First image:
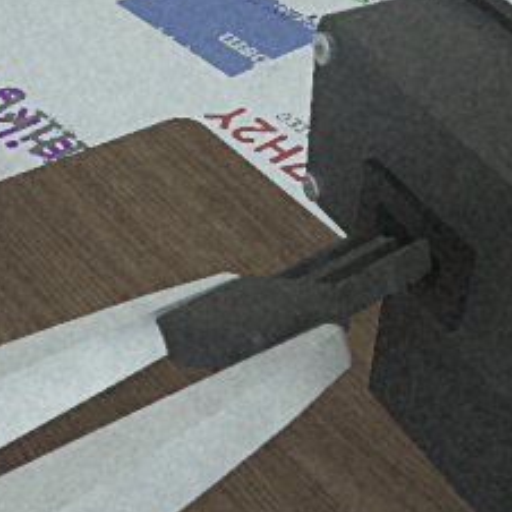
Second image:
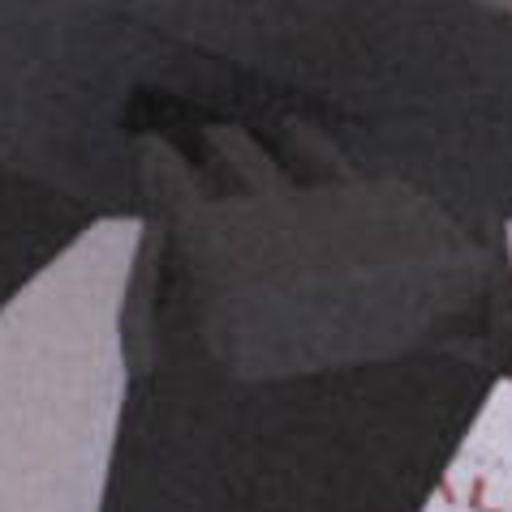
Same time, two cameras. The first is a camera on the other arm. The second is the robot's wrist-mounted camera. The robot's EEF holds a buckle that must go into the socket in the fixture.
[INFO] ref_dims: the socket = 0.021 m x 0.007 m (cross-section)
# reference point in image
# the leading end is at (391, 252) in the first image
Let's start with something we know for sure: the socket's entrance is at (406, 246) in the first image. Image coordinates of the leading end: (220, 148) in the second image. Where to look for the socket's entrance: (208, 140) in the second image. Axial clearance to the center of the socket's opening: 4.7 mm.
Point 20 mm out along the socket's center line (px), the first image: (317, 278)
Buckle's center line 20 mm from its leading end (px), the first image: (321, 289)
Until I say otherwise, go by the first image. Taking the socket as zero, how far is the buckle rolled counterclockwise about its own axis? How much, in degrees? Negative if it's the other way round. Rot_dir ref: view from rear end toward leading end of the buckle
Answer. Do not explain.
27
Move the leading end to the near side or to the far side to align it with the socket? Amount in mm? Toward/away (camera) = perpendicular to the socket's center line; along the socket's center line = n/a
1.9 mm to the far side
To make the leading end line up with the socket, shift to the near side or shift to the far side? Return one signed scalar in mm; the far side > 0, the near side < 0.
1.9
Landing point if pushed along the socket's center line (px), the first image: (411, 244)
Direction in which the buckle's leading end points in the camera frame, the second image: [-0.33, -0.18, 0.92]
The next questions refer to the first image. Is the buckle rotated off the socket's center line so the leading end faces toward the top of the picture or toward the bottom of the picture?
Up
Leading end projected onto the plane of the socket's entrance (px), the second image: (223, 135)
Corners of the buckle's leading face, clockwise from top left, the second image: (139, 133), (296, 113), (298, 163), (143, 184)
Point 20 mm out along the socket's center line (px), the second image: (194, 203)
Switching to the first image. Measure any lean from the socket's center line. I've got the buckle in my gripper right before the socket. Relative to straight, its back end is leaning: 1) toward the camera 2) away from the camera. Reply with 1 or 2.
1
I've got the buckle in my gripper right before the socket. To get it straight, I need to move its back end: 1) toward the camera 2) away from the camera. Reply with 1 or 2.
2
